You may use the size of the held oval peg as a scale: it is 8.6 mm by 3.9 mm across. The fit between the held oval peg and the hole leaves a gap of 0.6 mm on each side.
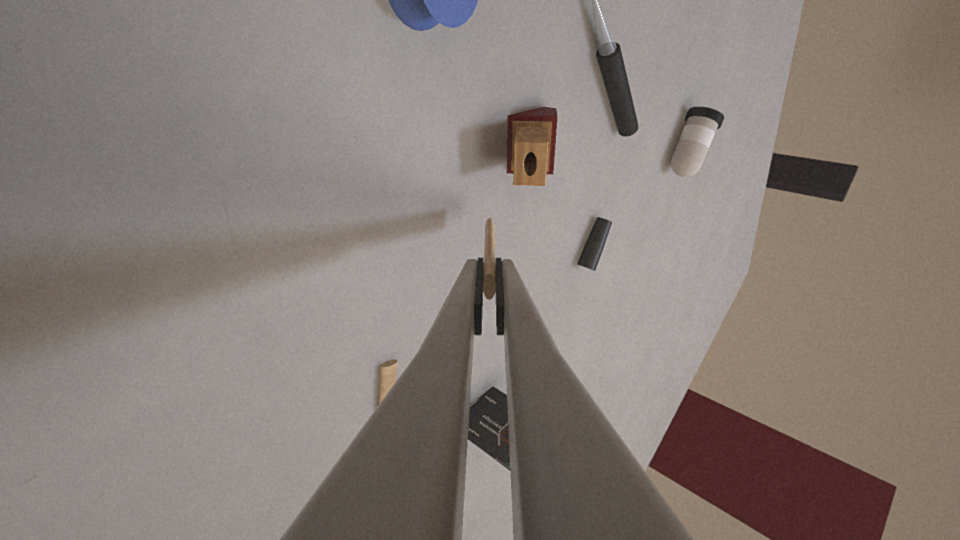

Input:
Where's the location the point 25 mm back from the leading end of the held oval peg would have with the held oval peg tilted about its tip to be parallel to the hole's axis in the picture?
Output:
[483, 255]
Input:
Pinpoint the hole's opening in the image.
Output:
[530, 164]
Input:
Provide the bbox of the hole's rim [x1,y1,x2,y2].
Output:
[523, 152, 536, 176]
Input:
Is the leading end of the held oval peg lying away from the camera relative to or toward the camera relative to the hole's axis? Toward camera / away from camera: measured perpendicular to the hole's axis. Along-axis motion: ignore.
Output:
Away
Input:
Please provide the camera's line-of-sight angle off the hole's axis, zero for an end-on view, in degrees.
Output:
16.3
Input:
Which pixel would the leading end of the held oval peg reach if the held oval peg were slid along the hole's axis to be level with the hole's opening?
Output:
[491, 220]
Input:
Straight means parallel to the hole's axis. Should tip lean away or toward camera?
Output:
toward
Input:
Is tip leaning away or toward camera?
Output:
away
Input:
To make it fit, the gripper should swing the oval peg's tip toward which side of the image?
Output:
Right
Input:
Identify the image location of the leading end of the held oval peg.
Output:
[489, 227]
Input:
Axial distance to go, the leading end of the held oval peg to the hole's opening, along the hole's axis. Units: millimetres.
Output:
7 mm
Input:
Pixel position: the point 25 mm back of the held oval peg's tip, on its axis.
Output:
[489, 247]
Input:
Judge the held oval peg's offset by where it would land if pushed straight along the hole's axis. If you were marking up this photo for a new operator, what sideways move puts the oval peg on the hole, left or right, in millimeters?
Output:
Right, 13 mm
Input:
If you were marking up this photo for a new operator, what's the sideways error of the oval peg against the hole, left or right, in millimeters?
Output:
Left, 13 mm
